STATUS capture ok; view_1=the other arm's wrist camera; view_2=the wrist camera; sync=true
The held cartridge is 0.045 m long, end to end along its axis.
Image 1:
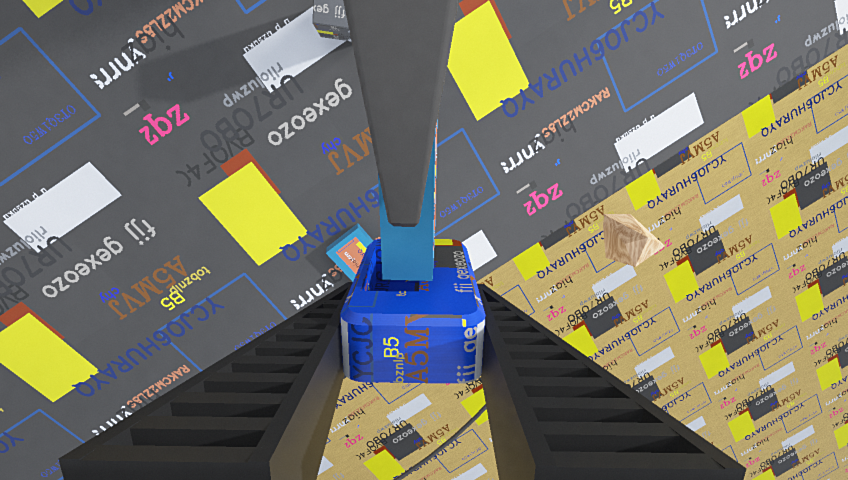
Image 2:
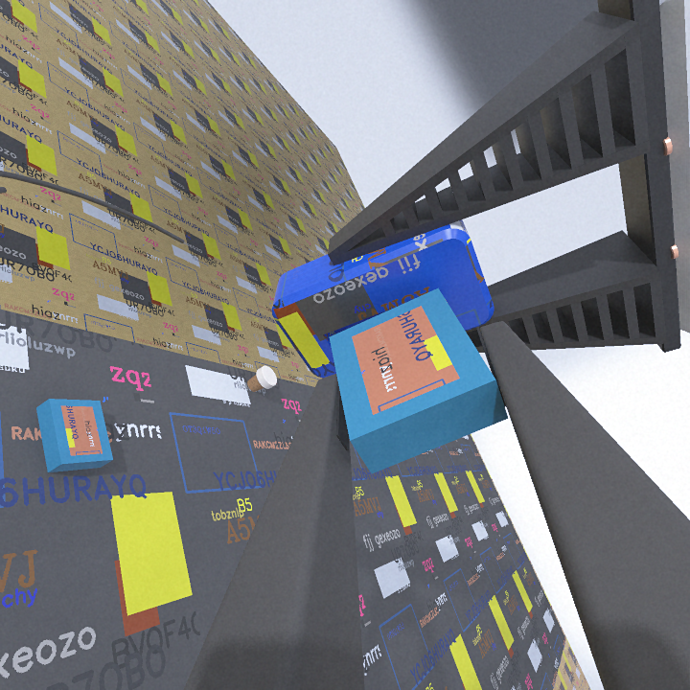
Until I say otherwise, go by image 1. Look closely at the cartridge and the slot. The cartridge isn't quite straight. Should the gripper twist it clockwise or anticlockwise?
anticlockwise
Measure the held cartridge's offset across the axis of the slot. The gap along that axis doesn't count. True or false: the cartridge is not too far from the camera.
True
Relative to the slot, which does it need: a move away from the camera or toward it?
away
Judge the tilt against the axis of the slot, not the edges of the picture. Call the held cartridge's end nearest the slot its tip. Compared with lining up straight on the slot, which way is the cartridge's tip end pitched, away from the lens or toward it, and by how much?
Away from the lens, 9°
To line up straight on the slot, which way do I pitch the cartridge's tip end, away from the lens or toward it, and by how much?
Toward the lens, 9°
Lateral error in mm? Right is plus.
5.7 mm
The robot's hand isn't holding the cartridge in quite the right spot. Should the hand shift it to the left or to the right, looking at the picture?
It should shift it to the left.
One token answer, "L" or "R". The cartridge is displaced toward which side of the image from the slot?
R
